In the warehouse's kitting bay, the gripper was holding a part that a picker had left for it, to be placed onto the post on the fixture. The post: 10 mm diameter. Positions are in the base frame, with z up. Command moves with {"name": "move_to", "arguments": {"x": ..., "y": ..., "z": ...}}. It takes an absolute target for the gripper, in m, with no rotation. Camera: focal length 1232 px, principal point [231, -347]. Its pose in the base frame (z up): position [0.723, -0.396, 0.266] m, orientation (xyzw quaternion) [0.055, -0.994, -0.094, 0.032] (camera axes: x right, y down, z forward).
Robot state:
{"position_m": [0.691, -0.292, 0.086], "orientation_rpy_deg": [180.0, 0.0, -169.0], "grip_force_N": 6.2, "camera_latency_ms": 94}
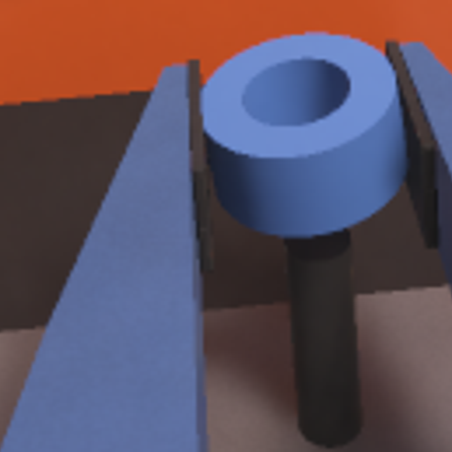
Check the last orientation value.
[180.0, 0.0, -169.0]
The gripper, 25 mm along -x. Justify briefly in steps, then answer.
Now at [0.691, -0.292, 0.086]
Move by [-0.025, 0.000, 0.000]
x: 0.691 - 0.025 = 0.666
y: -0.292 + 0.000 = -0.292
z: 0.086 + 0.000 = 0.086
Answer: {"name": "move_to", "arguments": {"x": 0.666, "y": -0.292, "z": 0.086}}
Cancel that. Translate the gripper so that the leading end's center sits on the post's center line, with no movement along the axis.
{"name": "move_to", "arguments": {"x": 0.691, "y": -0.292, "z": 0.091}}
